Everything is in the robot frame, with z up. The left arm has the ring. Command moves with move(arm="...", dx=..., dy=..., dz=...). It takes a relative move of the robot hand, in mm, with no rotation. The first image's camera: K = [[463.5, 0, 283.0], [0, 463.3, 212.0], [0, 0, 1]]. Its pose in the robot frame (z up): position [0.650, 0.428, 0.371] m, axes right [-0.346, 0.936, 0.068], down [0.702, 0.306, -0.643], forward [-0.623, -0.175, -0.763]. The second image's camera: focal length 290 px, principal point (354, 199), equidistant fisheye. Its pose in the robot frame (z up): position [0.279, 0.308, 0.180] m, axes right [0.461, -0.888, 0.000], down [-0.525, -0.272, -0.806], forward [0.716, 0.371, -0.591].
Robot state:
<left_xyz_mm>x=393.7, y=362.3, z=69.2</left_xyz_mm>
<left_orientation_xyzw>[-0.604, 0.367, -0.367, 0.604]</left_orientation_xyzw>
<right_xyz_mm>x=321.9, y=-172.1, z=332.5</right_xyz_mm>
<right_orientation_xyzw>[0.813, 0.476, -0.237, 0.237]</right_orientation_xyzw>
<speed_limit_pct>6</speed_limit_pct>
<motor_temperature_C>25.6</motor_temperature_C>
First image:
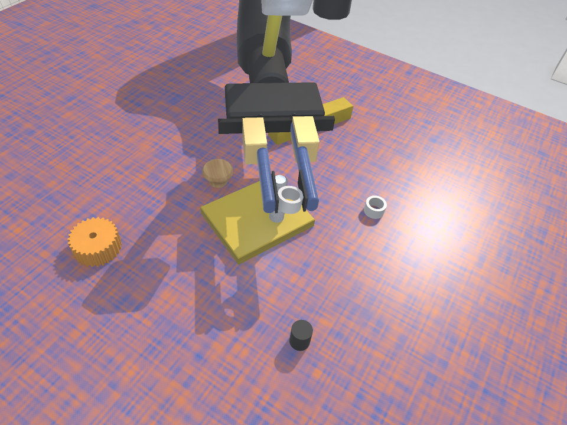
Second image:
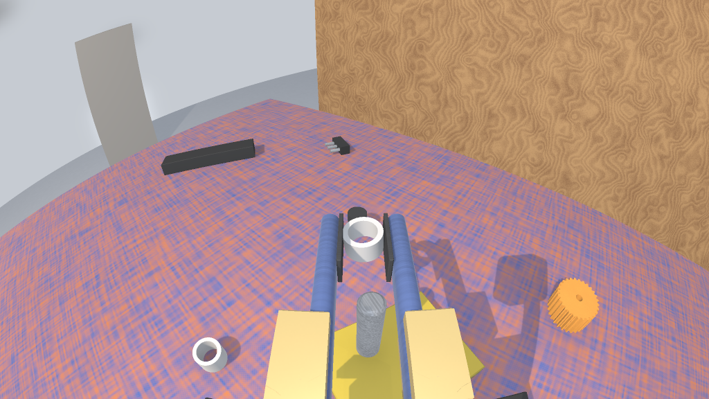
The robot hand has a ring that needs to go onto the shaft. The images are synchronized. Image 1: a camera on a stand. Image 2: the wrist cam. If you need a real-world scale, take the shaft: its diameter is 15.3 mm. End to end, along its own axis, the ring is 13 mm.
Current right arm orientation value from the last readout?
[0.813, 0.476, -0.237, 0.237]

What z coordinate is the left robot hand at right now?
69.2
